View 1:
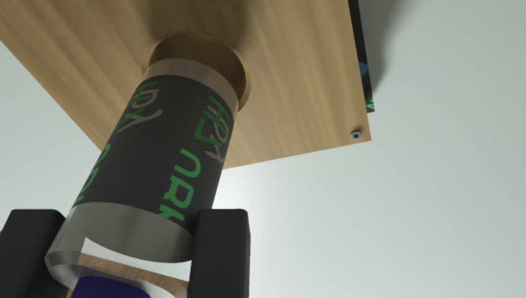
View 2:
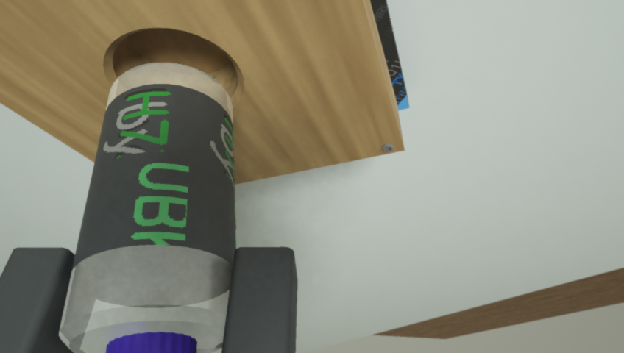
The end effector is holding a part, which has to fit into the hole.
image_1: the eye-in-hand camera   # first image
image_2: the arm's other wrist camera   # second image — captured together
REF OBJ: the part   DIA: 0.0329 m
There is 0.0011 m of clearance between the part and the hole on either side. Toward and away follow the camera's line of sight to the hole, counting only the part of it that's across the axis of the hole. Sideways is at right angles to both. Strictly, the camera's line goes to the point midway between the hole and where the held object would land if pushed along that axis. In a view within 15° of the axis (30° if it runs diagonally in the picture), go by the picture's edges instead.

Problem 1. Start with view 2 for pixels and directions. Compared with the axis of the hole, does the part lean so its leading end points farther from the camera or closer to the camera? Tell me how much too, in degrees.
8° farther

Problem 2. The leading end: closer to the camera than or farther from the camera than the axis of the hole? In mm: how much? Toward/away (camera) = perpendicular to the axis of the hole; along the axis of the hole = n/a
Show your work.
View 2: leading end at [173, 104], hole at [176, 81]
View 1: leading end at [191, 94], hole at [196, 81]
Let g be the gap along the axis, d the offset away from view 2's camera, and s the offset to the right in view 2
s ≈ 0.2 mm
In view 2 it looks 6.6 mm out along the axis: 0.76 g + 0.65 d = 6.6
In view 1 it looks 4.7 mm out along the axis: 0.59 g - 0.81 d + 0.01 s = 4.7
Solving: g = 8.4 mm, d = 0.3 mm
Final answer: 0.3 mm farther

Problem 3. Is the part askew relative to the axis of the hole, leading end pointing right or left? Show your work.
Leading end at [173, 104]
50 mm back along its center line: [159, 270]
If it were straight, that would be at [146, 280]
The difference has a component of 11.4 px right
At about 4.79 px/mm, that's 11.4 / 4.79 = 2.4 mm
Its back end leans asin(2.4 / 50) = 3° that way, so its leading end points left
Final answer: Left

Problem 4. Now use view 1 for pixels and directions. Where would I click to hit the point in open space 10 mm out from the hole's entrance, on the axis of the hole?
[191, 98]

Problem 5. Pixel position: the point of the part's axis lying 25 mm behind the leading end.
[169, 151]

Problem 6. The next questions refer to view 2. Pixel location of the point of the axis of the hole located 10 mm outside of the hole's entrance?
[172, 108]

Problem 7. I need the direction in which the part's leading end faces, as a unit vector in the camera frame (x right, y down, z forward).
[-0.12, -0.81, 0.57]

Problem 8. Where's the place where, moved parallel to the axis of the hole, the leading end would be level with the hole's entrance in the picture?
[176, 81]

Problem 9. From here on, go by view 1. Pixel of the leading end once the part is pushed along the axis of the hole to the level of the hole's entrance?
[196, 80]
